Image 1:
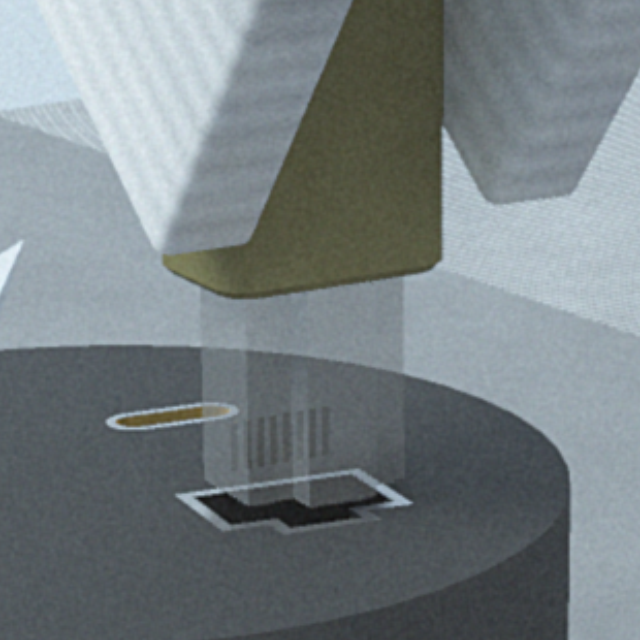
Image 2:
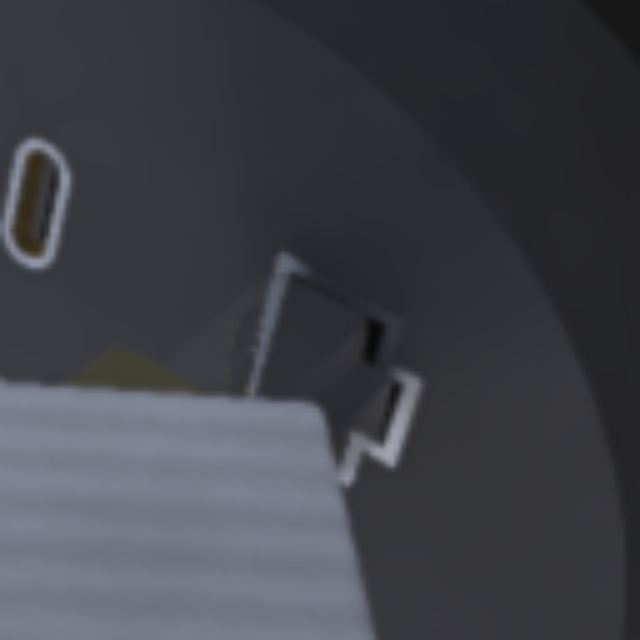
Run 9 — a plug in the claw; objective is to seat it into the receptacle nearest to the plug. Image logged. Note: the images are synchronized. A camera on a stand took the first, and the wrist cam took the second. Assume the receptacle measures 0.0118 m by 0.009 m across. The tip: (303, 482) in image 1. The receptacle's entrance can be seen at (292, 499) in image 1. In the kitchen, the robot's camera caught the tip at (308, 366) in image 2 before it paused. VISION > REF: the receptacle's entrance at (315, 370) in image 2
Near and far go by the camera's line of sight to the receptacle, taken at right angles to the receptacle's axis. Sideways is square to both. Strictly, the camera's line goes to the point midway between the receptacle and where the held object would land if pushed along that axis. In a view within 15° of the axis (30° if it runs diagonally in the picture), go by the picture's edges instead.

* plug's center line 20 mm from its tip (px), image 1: (300, 196)
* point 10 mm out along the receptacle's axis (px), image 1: (290, 358)
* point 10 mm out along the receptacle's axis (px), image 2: (230, 450)
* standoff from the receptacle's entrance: 0.1 cm
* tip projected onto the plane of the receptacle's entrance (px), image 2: (316, 358)
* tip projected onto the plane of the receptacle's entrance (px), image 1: (303, 497)
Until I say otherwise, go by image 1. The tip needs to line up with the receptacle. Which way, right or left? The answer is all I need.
left
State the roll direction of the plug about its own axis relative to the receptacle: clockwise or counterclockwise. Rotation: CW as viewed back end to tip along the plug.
counterclockwise
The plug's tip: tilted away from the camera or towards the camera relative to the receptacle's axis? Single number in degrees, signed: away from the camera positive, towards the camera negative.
0
